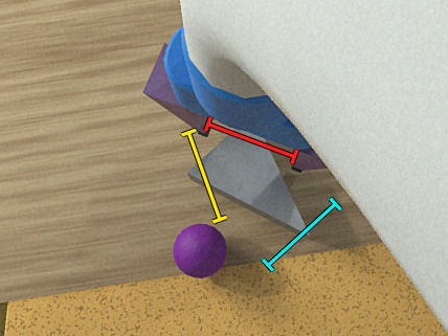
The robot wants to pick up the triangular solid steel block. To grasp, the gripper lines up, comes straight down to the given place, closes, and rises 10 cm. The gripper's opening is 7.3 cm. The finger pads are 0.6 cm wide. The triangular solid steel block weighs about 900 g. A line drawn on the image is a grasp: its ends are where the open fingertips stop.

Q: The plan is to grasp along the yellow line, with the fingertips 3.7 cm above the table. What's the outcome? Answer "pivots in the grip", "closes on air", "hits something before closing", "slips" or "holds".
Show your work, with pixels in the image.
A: Open fingertips: (188, 132) and (219, 219)
Way in: clear.
Between the pads: nothing. They close 0.5 cm short of it.
Answer: closes on air
